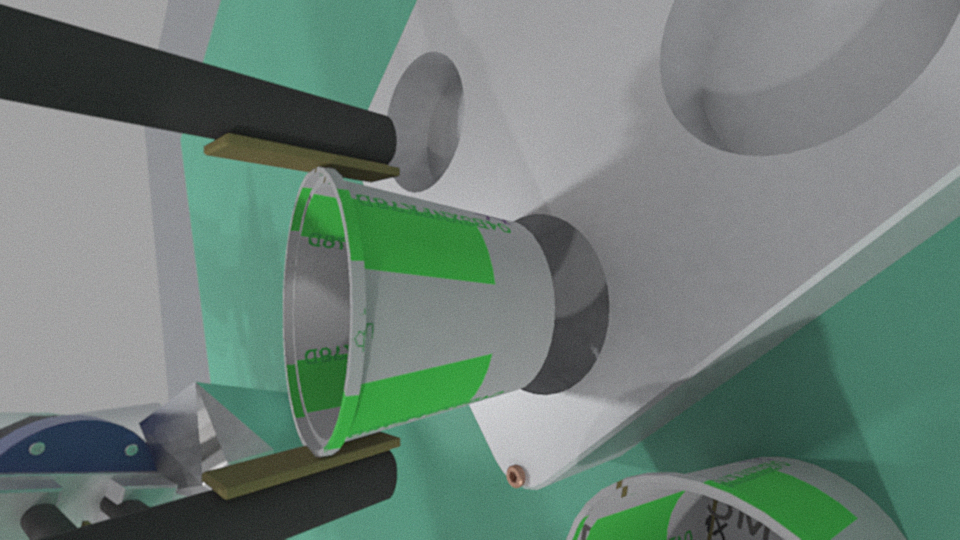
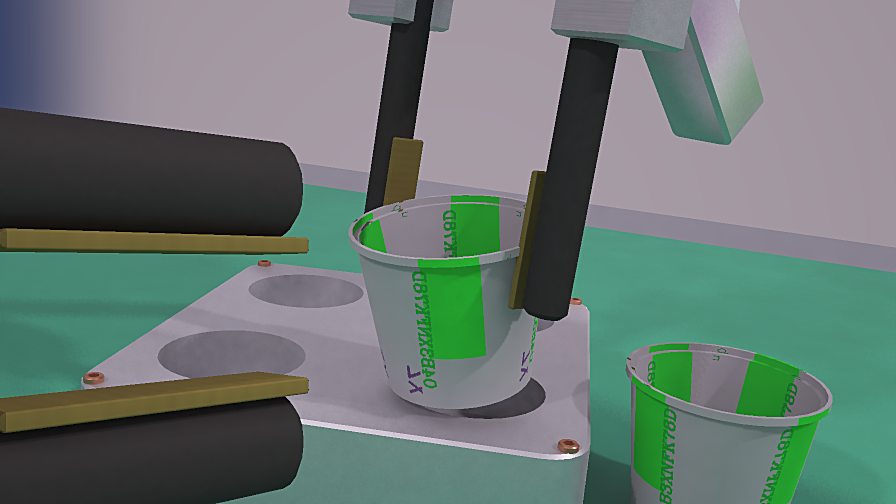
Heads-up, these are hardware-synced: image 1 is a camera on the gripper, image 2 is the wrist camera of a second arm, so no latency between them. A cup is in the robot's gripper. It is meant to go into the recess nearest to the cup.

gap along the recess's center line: 5 mm
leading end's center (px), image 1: (499, 305)
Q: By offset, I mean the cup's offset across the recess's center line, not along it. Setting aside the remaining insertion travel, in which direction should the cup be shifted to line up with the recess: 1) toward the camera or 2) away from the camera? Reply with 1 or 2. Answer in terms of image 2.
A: 2
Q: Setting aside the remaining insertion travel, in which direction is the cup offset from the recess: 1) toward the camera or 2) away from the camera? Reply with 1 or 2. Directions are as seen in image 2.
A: 1
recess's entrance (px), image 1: (532, 303)
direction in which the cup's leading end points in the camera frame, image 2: [0.05, 0.94, 0.34]
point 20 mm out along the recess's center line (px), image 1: (466, 306)
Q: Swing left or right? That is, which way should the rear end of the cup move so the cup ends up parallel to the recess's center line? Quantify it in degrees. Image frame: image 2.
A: 7.5 degrees right
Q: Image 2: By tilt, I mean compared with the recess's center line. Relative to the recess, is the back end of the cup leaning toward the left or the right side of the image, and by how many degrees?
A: Toward the left side, 7.5 degrees
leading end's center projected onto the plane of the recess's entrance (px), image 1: (516, 304)
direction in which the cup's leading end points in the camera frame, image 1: [0.85, 0.02, 0.52]
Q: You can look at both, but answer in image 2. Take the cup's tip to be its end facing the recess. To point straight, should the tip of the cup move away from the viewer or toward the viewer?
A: toward
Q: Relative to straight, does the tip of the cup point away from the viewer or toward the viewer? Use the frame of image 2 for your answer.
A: away
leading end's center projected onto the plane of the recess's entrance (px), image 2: (457, 391)
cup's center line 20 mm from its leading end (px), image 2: (455, 304)
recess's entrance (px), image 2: (471, 386)
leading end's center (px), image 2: (459, 372)
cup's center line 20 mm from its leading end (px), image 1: (420, 306)
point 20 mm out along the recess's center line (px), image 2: (477, 318)
